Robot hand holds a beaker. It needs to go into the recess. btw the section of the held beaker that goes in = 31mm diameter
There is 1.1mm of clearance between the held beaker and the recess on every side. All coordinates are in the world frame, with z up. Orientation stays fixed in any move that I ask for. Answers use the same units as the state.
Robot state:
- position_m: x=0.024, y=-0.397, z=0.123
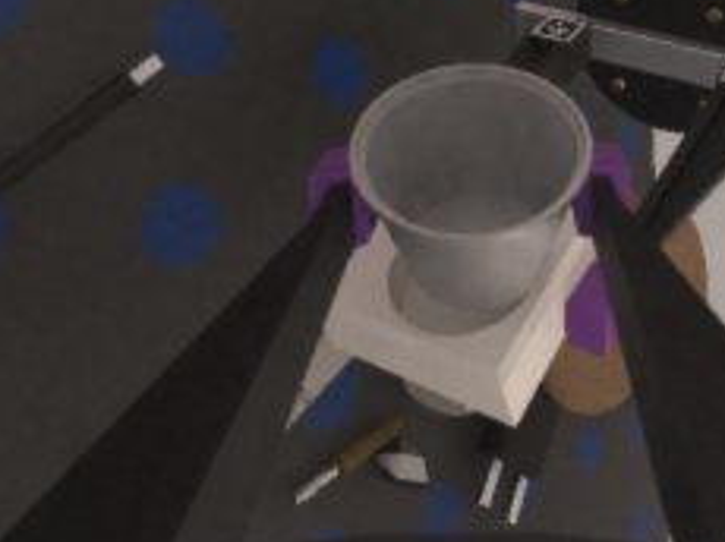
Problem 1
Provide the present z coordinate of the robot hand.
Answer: 0.123
